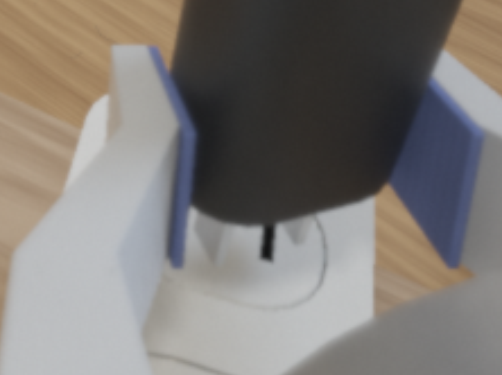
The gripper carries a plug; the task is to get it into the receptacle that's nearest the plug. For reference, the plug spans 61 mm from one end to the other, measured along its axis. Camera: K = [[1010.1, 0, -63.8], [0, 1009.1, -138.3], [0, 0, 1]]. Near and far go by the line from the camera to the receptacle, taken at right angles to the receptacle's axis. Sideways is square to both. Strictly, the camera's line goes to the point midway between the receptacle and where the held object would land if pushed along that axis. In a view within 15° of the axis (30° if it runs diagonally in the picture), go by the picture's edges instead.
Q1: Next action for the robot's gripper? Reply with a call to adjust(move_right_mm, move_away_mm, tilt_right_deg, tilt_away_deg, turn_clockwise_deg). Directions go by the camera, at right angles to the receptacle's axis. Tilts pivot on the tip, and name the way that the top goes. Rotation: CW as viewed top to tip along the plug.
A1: adjust(-3.4, 3.4, 0, 0, 35)
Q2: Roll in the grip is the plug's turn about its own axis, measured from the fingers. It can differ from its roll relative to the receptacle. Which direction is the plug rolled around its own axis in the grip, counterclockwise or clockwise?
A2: Counterclockwise
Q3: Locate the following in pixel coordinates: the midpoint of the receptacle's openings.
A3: (224, 229)
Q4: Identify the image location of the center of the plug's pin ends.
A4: (247, 237)
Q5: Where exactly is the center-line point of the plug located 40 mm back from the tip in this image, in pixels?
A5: (307, 37)
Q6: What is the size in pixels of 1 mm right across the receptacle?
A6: 7.2
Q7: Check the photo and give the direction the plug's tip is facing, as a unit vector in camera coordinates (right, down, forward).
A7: [0.00, 0.82, 0.57]
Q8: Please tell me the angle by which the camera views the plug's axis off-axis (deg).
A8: 38 degrees
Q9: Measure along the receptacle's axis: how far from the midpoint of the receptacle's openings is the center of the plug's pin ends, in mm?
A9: 4 mm
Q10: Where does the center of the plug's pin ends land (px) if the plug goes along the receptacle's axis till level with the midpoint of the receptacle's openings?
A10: (242, 256)
